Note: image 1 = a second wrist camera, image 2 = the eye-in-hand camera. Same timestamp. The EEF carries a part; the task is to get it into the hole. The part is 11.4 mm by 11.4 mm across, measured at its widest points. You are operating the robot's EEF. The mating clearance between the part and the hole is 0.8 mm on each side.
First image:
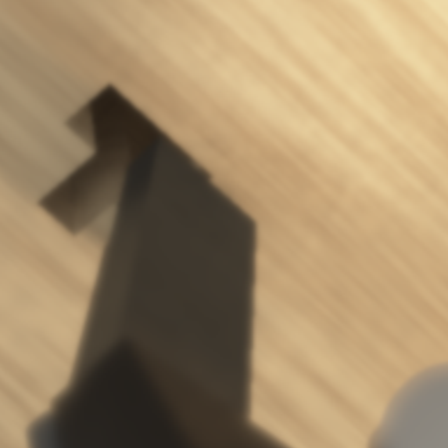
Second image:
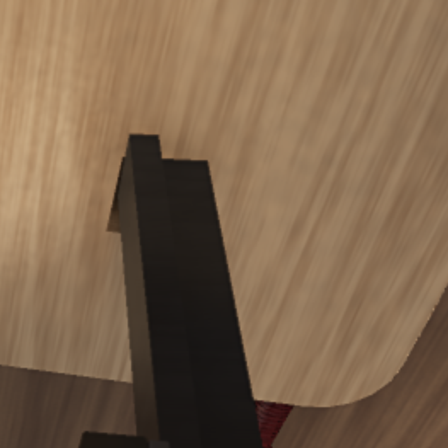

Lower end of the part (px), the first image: (162, 219)
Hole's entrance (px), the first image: (107, 175)
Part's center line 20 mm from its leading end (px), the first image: (143, 322)
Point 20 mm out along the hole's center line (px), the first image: (122, 288)
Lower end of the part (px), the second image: (164, 167)
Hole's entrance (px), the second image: (158, 201)
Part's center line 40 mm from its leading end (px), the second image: (198, 415)
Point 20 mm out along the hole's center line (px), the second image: (168, 289)
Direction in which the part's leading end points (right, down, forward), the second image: [0.04, -0.73, 0.68]
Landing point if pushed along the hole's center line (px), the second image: (163, 163)
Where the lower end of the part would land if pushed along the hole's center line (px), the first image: (161, 214)
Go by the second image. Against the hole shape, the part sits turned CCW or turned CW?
CCW
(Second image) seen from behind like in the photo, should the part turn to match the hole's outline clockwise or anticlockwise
clockwise
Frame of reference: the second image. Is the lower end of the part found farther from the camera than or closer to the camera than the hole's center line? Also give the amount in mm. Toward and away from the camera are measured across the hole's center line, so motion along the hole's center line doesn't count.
Closer, 6 mm
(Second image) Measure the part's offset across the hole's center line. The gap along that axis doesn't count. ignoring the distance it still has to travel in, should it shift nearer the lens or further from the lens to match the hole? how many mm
further from the lens, 6 mm
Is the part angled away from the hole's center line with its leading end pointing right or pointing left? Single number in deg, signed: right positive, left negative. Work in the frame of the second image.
-0.7
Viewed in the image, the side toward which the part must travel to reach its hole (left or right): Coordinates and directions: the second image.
Left
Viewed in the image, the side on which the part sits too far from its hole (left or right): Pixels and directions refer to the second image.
Right
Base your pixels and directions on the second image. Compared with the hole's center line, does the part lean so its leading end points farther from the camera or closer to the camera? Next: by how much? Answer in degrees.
Closer, 9.9°
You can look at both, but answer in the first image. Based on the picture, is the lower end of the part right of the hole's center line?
Yes
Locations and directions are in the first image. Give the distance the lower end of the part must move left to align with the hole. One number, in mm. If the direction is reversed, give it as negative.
4
